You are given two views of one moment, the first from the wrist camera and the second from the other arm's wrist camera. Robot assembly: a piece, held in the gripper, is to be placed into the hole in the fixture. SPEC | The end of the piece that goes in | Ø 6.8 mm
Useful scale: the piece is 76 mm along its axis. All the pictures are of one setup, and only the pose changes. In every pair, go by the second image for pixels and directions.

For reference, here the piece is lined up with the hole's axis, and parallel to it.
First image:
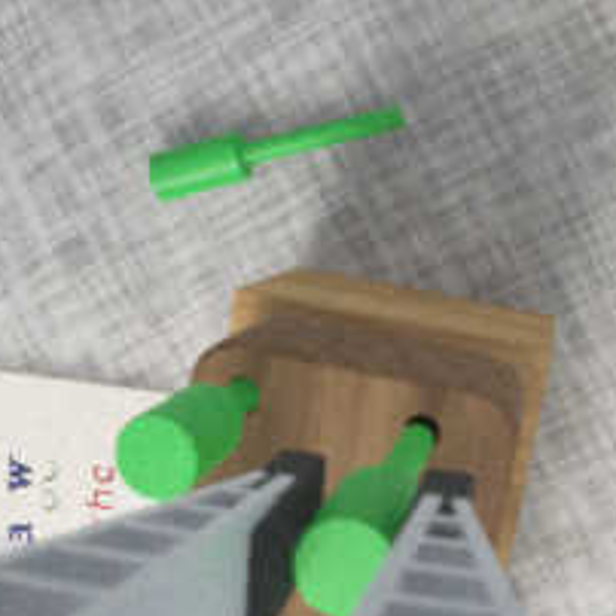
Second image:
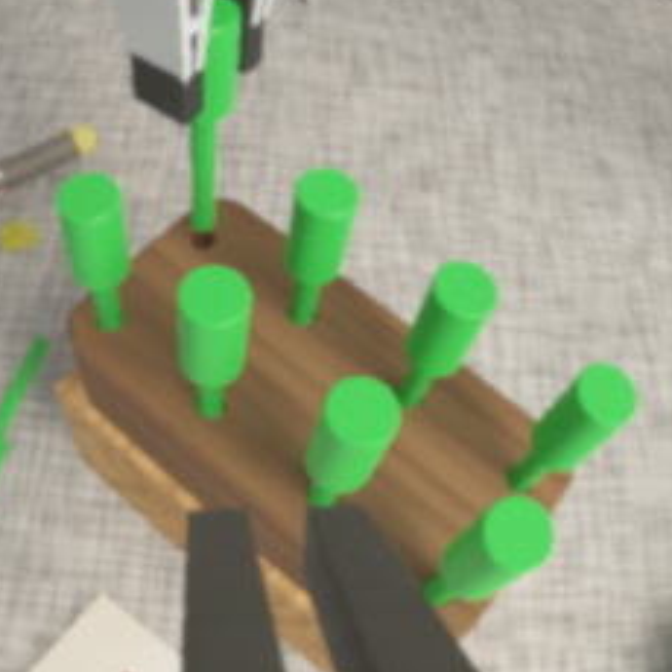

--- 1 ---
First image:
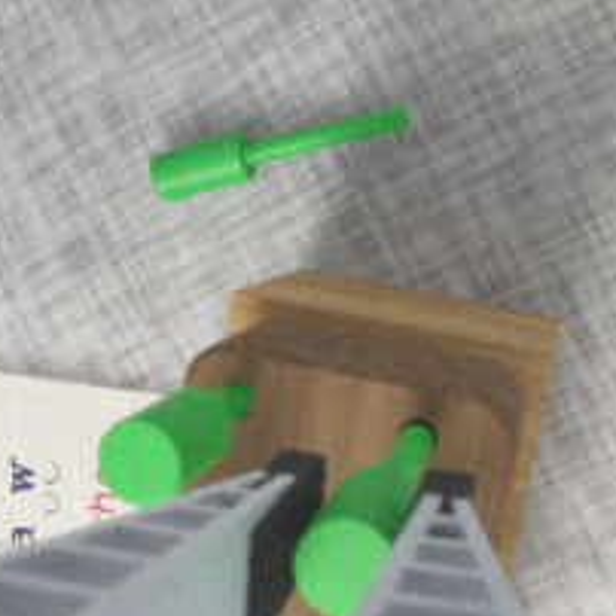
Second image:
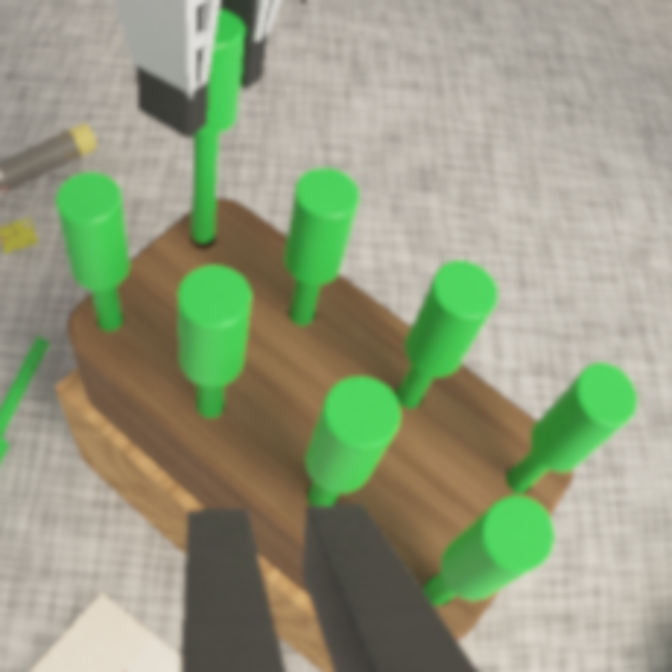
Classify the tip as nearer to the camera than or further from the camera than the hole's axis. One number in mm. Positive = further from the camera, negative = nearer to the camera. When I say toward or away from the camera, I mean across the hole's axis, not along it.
+0.2
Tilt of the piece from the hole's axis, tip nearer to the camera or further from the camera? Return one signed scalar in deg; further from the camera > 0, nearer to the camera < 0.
-1
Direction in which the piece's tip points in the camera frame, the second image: [-0.03, 0.56, 0.83]

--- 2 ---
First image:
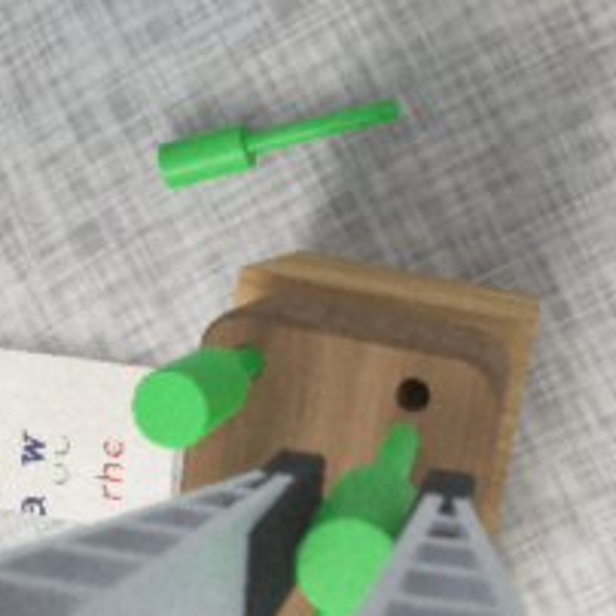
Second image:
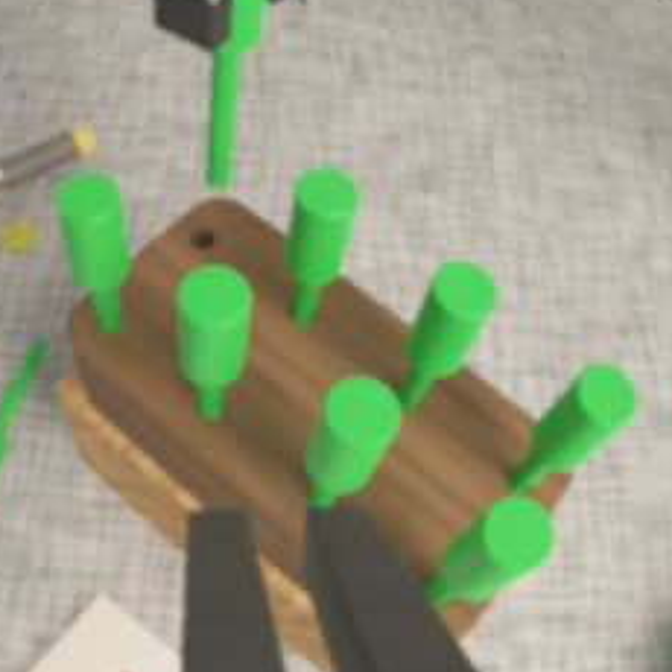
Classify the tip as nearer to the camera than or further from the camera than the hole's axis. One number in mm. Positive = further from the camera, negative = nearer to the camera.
-0.6
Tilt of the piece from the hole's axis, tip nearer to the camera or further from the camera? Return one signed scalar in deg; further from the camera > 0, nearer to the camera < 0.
-2
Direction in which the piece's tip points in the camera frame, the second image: [-0.05, 0.57, 0.82]

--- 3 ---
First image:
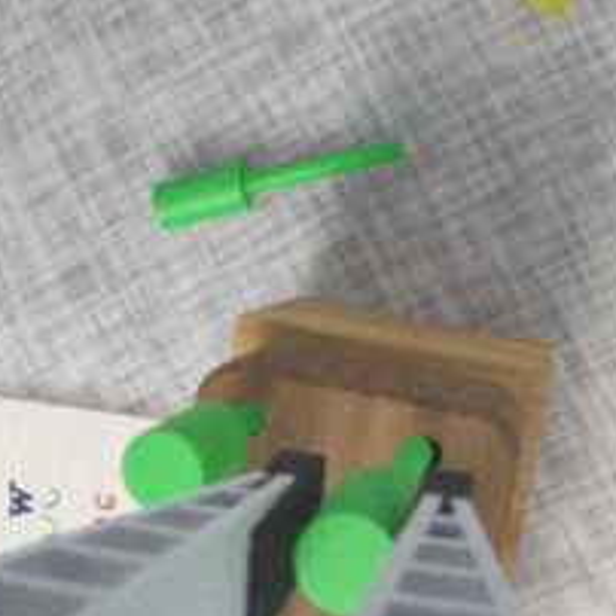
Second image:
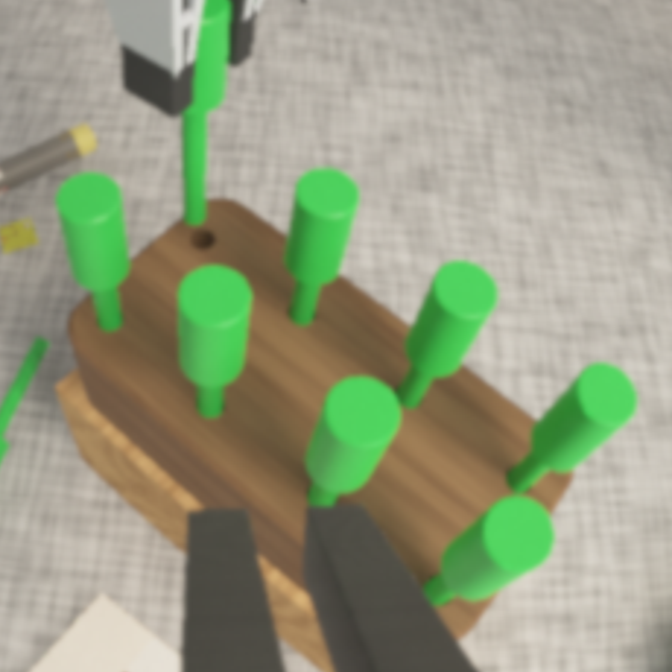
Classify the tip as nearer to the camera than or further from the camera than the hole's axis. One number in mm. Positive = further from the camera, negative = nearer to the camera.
+0.9
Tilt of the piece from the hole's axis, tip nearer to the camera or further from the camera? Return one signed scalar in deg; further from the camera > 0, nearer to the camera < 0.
0
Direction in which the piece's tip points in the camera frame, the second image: [-0.02, 0.55, 0.84]

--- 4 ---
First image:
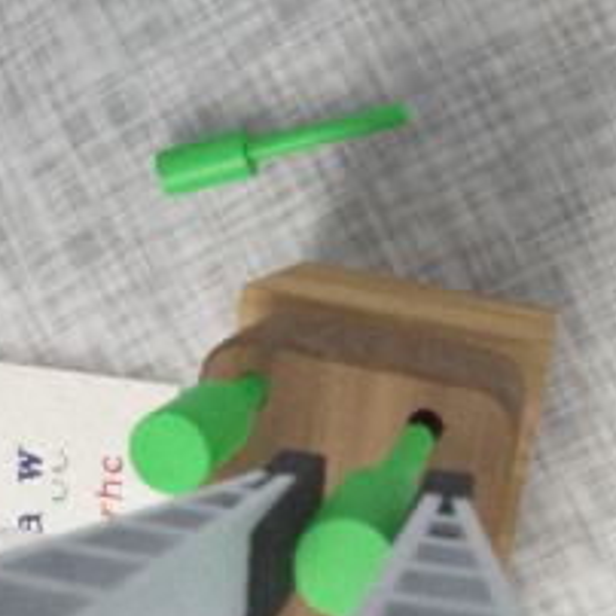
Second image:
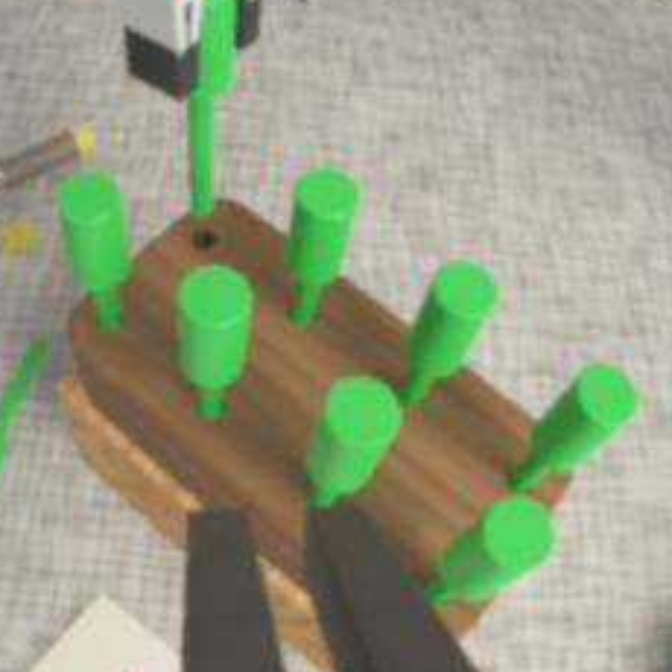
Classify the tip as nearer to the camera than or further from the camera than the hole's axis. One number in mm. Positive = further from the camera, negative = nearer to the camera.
+0.3
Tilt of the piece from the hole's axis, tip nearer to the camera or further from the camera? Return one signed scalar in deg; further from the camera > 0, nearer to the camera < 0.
0
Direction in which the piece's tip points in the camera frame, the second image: [-0.01, 0.55, 0.83]

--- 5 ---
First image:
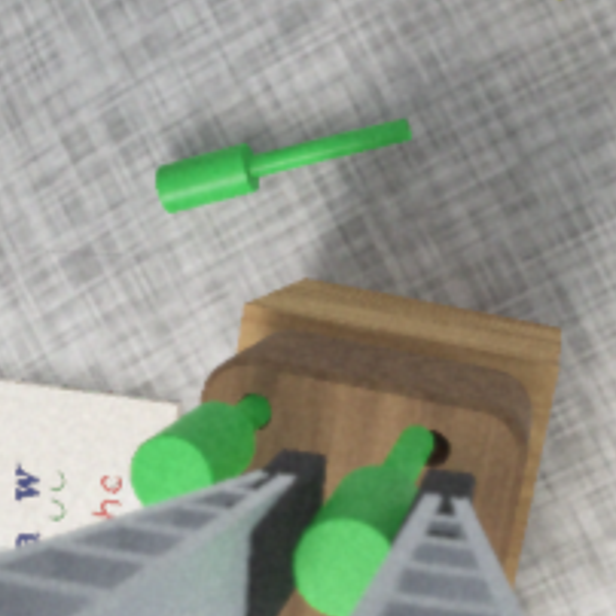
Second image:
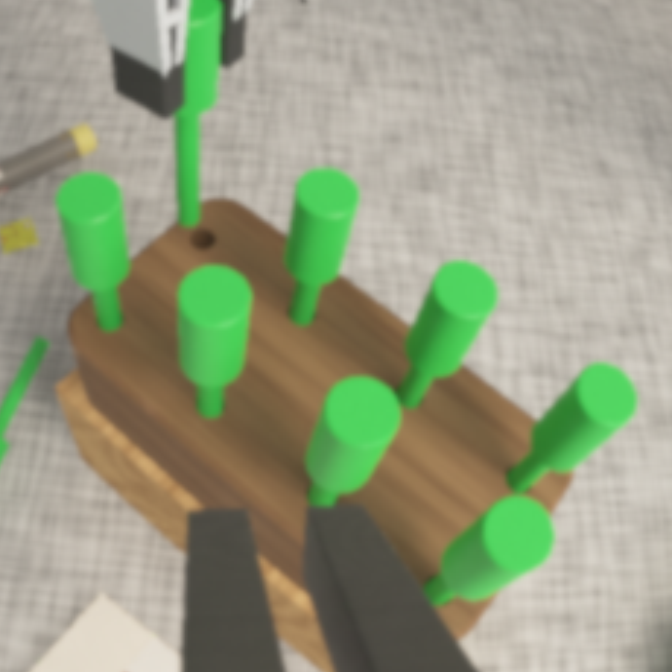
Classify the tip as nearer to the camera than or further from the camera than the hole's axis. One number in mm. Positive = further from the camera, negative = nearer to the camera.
+0.4
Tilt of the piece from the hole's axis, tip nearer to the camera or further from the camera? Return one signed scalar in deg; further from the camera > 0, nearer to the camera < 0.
0
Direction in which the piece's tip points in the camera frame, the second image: [-0.02, 0.54, 0.84]
